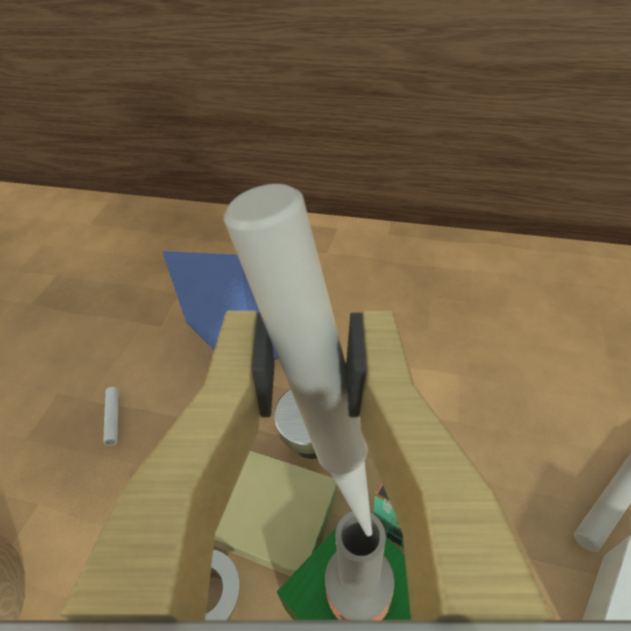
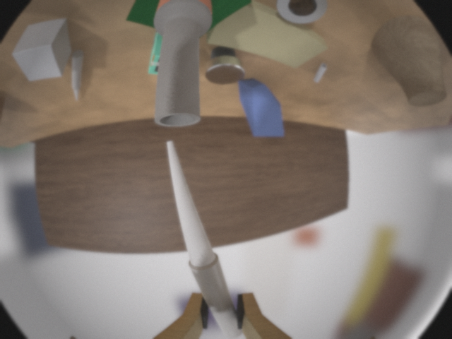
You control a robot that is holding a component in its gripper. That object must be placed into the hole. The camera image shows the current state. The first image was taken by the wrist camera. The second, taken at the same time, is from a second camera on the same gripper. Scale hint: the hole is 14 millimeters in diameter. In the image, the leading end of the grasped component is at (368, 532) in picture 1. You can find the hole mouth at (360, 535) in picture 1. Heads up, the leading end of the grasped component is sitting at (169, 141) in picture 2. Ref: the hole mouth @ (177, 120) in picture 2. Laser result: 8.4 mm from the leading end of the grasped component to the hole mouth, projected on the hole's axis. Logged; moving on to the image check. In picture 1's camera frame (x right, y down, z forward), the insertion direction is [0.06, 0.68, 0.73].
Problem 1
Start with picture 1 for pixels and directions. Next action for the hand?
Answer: Swing the component's tail end 9° right and 4° toward the camera, pivoting on its leading end. Shift the component 2.8 mm left and 1.6 mm away from the camera. Then slide it straight in.
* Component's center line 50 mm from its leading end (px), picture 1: (343, 454)
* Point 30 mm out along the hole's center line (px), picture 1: (361, 502)
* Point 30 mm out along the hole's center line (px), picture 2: (181, 198)
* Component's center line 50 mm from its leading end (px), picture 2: (202, 257)
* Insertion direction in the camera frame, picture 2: [-0.06, -1.00, -0.04]
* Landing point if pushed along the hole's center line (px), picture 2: (169, 120)
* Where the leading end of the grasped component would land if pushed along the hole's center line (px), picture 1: (368, 540)
